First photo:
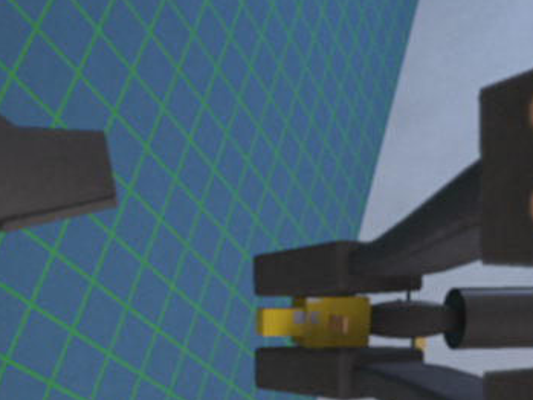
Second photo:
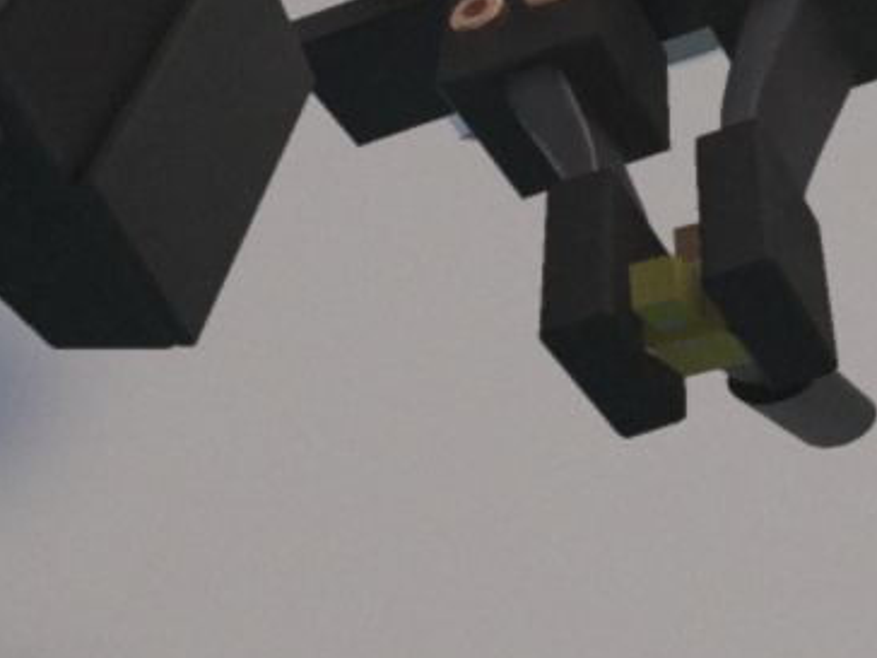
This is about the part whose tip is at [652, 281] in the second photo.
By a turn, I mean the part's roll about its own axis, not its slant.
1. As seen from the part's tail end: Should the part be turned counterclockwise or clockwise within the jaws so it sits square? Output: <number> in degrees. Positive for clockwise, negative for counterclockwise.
5

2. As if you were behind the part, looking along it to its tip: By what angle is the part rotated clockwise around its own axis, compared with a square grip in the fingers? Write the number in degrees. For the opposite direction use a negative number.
-5
